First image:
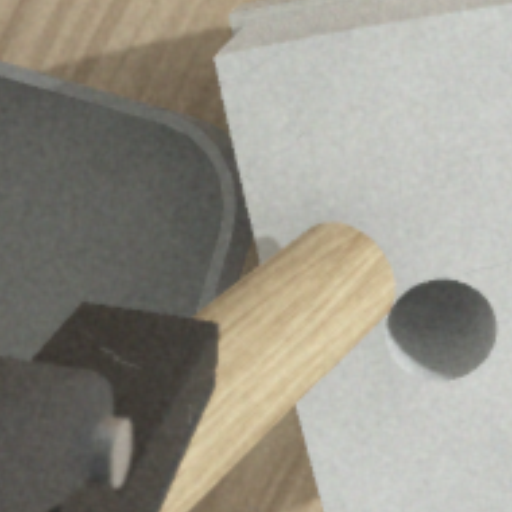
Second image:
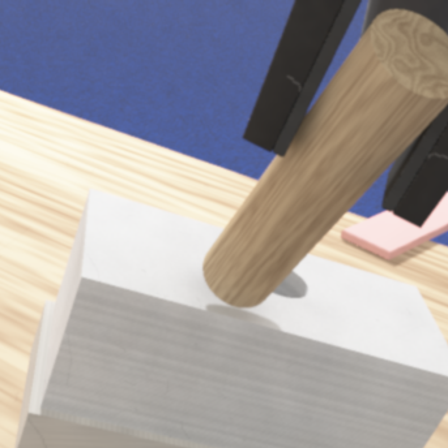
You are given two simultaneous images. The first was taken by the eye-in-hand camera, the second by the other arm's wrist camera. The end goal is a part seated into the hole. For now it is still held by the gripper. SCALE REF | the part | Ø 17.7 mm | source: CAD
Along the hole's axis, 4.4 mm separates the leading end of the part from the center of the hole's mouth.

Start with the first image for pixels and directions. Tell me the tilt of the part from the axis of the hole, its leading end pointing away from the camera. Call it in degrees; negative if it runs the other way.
-6

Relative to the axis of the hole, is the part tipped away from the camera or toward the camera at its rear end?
away

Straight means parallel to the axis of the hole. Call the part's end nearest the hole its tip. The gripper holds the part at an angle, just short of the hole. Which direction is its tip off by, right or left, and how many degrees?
Right, 29 degrees

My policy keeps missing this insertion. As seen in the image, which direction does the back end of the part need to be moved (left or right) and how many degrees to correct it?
Right, 29 degrees

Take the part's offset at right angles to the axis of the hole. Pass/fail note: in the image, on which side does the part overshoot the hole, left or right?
Left

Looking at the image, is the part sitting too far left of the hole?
Yes

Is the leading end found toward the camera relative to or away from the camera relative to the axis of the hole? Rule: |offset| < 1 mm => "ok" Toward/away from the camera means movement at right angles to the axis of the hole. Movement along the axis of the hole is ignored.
toward

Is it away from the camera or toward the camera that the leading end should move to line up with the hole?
away

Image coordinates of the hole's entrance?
(441, 331)

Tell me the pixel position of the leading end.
(343, 276)

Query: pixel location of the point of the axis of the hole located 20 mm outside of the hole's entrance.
(450, 388)

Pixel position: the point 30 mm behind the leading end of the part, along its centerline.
(228, 374)

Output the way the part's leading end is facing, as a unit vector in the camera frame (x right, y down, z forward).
[0.39, -0.50, 0.78]

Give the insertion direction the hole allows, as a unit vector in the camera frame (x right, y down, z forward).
[-0.10, -0.45, 0.89]

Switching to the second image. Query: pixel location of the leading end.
(237, 274)

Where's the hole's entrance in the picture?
(276, 277)

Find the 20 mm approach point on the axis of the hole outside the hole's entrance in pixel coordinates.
(308, 209)

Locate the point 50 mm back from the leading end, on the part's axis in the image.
(343, 144)

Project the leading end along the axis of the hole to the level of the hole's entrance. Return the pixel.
(230, 290)

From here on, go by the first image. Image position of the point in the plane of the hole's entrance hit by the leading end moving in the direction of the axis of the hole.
(343, 265)
